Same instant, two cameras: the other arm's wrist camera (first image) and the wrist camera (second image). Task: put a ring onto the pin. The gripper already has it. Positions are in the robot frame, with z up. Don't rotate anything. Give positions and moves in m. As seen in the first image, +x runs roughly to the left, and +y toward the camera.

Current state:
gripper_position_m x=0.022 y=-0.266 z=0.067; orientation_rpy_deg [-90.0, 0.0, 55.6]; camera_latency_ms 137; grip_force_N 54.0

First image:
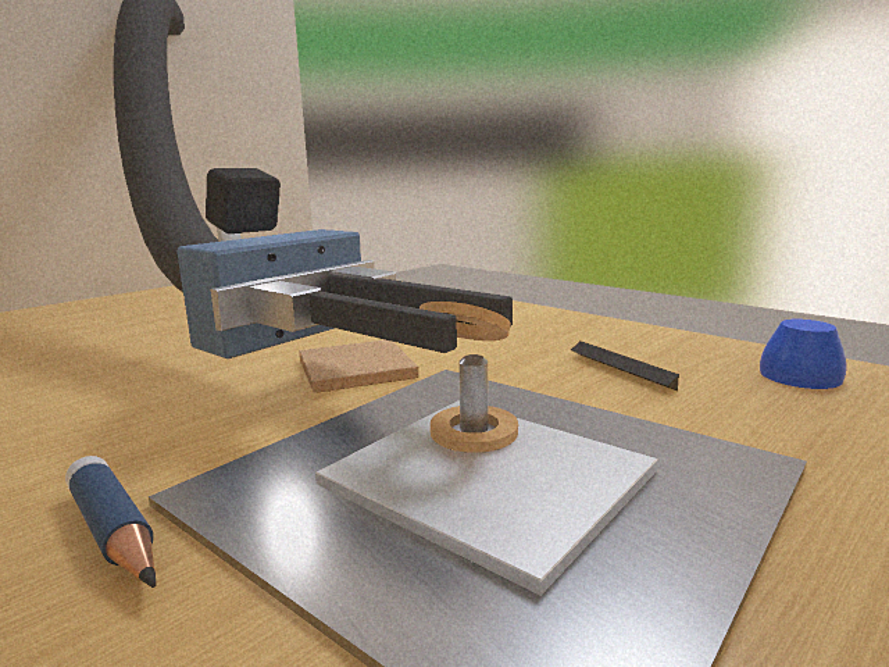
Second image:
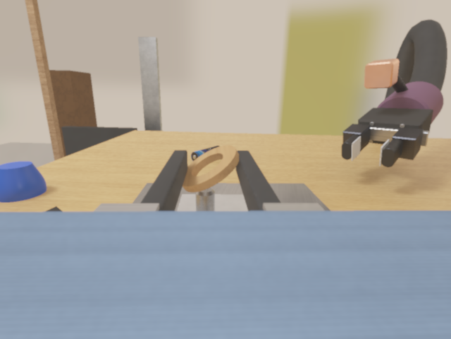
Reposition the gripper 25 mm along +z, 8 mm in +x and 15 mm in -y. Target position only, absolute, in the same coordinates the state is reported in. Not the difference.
x=0.030 y=-0.281 z=0.092
